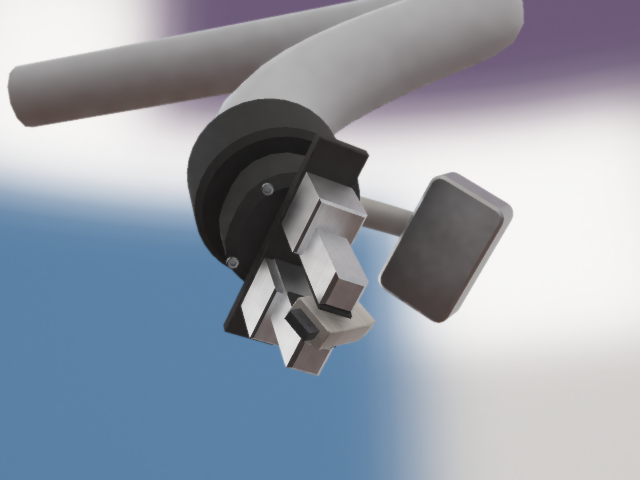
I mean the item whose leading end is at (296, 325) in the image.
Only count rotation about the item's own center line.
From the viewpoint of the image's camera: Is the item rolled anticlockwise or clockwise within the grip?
clockwise
